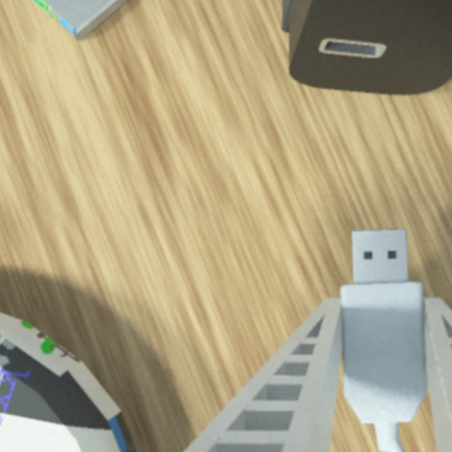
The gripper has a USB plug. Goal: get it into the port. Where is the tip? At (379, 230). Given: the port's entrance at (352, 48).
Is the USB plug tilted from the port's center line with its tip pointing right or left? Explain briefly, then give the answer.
Tip at (379, 230)
30 mm back along its center line: (384, 367)
If it were straight, that would be at (380, 367)
The difference has a component of 4.1 px right
At about 4.61 px/mm, that's 4.1 / 4.61 = 0.9 mm
Its rear end leans asin(0.9 / 30) = 2° that way, so its tip points left
Answer: Left

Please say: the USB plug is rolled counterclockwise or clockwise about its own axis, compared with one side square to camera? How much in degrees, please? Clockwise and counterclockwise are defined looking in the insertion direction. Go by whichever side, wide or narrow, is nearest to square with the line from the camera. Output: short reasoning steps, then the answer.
Across its tip, its midline runs from (352, 231) to (405, 229)
Square to the camera, that would run from (352, 231) to (405, 229)
So it's rolled about 0°
Answer: 0 degrees

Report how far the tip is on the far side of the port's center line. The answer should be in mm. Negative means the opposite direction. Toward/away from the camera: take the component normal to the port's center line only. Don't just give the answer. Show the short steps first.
Tip at (379, 230), port at (352, 48)
Gap along the axis ≈ 41.7 mm
Pushed straight in, it lands at (377, 55)
Its miss has a component of 7.4 px to the far side
Scale that way ≈ 1.83 px/mm
Offset = 7.4 / 1.83 = 4.0 mm
Answer: 4.0

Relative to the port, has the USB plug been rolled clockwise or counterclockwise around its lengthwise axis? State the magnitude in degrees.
Counterclockwise, 16 degrees

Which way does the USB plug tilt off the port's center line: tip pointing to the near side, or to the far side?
Near side

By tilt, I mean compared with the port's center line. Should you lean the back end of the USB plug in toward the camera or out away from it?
toward

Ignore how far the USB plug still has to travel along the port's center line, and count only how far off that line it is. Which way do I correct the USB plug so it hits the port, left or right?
left

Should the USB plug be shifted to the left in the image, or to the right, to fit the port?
It should be shifted to the left.

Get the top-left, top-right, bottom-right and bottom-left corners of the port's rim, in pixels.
(327, 40), (381, 46), (376, 55), (323, 50)

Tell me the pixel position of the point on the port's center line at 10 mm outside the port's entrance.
(352, 89)

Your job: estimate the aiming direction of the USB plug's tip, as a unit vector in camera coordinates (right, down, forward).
[-0.04, -0.99, 0.15]

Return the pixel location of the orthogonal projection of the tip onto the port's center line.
(353, 228)
